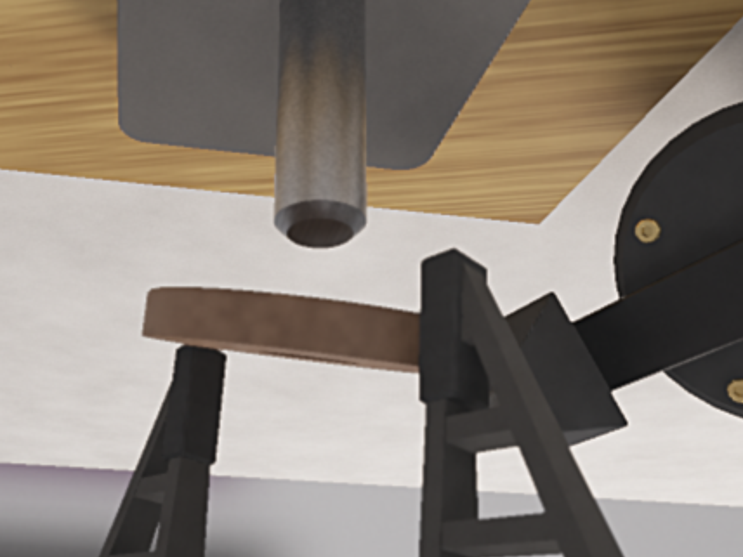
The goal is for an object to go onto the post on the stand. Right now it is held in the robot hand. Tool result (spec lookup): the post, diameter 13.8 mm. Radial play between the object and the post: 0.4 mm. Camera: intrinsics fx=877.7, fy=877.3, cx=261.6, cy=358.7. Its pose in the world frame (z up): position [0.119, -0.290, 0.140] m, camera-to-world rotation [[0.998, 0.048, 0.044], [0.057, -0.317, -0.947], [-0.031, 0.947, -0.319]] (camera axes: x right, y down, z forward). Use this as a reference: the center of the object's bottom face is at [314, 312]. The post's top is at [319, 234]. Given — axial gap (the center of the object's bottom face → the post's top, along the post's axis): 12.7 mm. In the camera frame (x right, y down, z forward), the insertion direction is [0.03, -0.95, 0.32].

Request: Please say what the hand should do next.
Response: Tilt the object's tail end 6° right and 17° to the near side, pivoting on its leading end. Shift the object 1 mm right and 1 mm to the far side. Then push it straight on.

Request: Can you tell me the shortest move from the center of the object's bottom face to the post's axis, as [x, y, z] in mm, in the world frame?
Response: [0.7, -0.7, 0.0]

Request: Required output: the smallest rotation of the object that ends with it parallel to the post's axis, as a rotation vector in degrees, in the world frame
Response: [-18, 5, 0]

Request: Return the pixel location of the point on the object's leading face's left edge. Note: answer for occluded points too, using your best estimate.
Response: [150, 293]

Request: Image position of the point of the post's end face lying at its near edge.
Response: [320, 218]

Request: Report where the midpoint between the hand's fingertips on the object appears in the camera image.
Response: [310, 312]

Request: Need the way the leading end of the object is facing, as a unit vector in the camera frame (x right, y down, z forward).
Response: [0.13, -0.99, 0.02]

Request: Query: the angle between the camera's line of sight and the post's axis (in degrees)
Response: 63°

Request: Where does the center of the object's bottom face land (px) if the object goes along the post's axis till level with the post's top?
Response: [315, 231]

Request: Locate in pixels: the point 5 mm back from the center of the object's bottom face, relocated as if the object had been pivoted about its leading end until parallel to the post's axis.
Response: [314, 346]
